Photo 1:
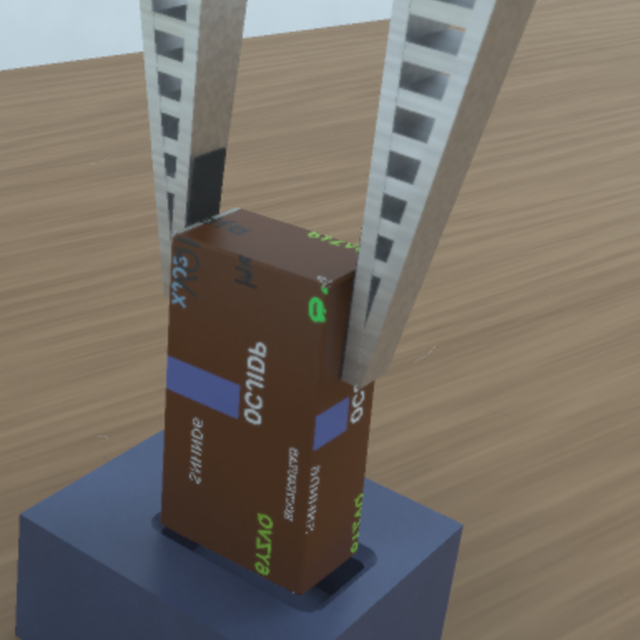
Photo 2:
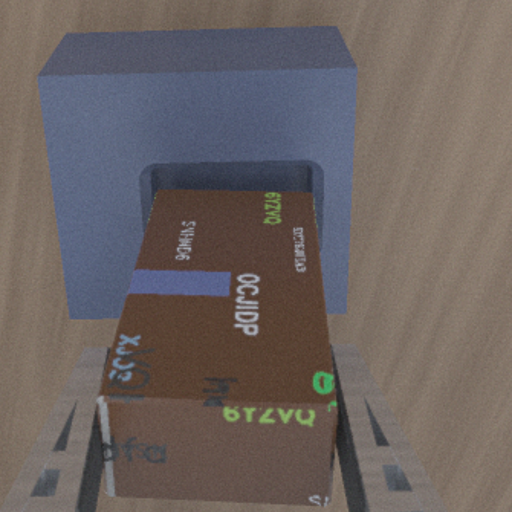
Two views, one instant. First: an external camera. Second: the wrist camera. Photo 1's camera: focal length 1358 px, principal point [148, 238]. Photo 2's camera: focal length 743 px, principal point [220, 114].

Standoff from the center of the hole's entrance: 2 mm
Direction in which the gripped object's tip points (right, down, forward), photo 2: [0.06, -0.39, 0.92]
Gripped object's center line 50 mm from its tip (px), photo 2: [218, 422]
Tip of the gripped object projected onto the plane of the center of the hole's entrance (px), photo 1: [256, 546]
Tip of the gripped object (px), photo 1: [257, 539]
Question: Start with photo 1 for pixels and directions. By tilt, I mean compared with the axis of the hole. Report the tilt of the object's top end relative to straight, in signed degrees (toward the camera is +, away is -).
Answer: -2°
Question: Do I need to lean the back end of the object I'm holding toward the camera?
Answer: Yes.
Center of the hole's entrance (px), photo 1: [262, 539]
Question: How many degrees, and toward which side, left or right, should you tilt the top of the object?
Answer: 3 degrees, right
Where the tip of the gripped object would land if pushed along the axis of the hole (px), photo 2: [234, 224]
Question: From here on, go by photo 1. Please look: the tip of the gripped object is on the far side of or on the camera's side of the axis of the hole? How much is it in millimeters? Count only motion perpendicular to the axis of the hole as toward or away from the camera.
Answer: Camera's side, 2 mm
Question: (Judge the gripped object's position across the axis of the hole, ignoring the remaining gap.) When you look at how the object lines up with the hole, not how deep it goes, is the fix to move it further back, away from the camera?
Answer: Yes
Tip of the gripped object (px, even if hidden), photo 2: [234, 228]
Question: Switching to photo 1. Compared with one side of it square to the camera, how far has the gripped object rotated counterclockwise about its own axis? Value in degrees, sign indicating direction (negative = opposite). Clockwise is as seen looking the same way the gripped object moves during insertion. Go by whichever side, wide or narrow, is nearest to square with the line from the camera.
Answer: -34
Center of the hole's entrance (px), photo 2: [232, 213]
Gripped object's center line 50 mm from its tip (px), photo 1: [276, 275]
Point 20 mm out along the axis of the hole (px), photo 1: [275, 442]
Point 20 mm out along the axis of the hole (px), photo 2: [233, 272]
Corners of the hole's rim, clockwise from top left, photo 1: [158, 523], [223, 480], [369, 555], [308, 607]
